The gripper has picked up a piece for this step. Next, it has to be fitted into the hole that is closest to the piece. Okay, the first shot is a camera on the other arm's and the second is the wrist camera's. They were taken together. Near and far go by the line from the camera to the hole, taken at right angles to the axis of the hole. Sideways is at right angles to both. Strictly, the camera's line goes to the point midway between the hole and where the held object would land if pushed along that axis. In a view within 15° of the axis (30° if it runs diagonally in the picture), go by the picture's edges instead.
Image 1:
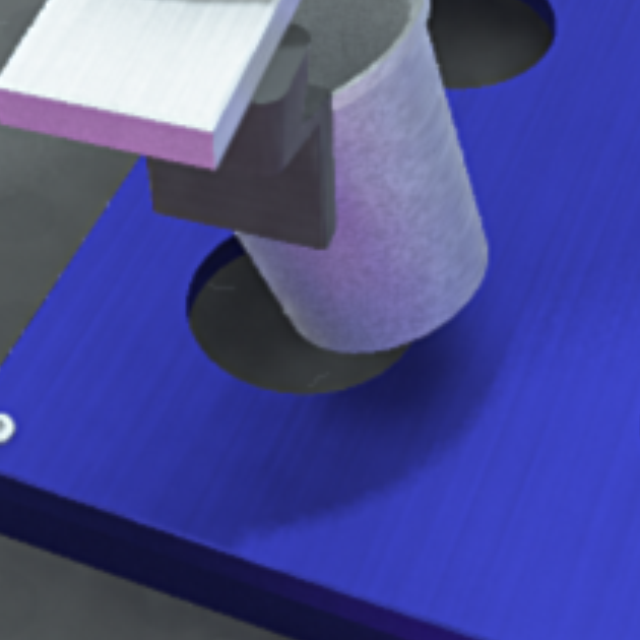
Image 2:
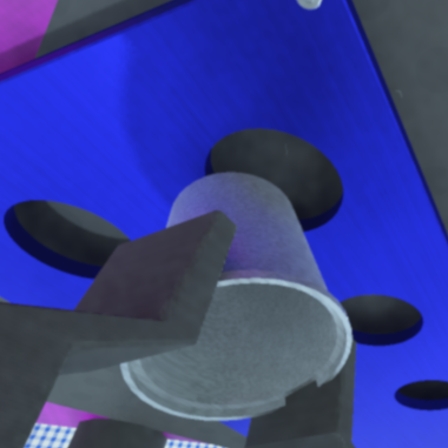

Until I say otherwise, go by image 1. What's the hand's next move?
Tilt the piece's back end 18.5 degrees right and 6.8 degrees towards the camera, pivoting on its leading end. Move the piece 11.5 mm left and 2.0 mm away from the camera. Then guide it straight in.
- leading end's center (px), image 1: (387, 276)
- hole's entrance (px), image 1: (304, 300)
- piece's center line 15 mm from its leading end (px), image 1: (350, 193)
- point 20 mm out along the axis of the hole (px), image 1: (300, 197)
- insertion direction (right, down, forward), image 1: [0.05, 0.82, 0.57]
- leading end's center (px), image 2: (235, 223)
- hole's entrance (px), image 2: (275, 186)
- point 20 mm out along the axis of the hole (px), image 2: (258, 246)
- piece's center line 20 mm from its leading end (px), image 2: (239, 276)
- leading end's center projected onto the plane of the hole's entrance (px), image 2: (242, 204)
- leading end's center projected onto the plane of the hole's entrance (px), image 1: (387, 310)
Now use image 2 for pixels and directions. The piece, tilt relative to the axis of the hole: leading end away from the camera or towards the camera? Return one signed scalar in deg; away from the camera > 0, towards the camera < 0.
14.9
